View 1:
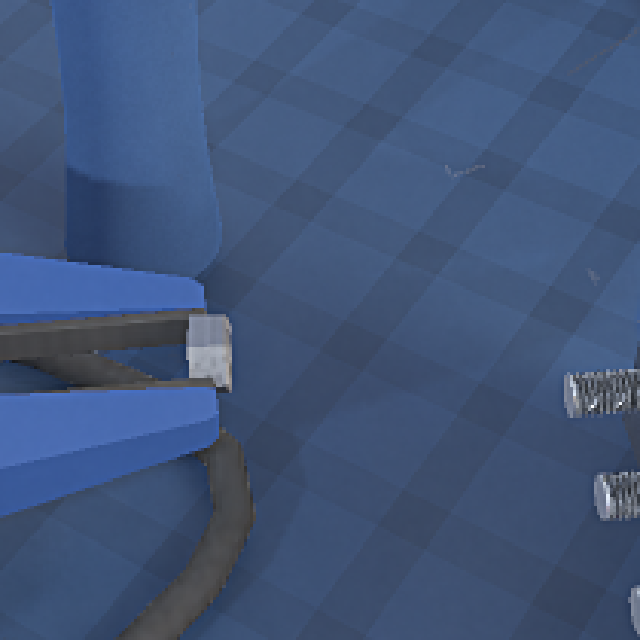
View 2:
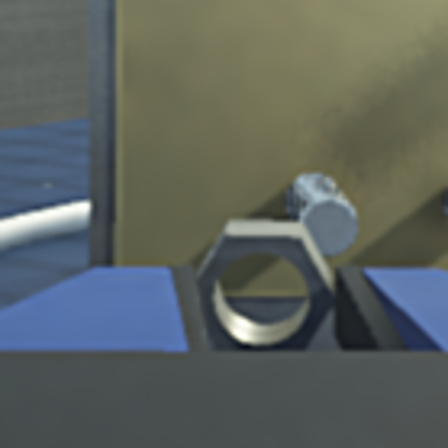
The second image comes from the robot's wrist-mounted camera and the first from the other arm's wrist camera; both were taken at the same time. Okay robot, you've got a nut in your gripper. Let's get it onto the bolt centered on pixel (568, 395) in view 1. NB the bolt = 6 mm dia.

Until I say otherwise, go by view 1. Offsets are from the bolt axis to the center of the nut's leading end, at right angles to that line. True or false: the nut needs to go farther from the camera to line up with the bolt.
False
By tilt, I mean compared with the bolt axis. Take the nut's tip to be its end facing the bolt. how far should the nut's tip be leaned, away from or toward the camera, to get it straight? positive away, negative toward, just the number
+6°
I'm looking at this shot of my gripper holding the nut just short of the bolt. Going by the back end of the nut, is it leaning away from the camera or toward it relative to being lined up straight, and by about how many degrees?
Away from the camera, 6°
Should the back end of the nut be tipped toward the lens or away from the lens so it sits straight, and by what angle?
Toward the lens, 6°
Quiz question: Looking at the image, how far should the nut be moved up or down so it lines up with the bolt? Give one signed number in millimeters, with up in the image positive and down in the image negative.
-9 mm
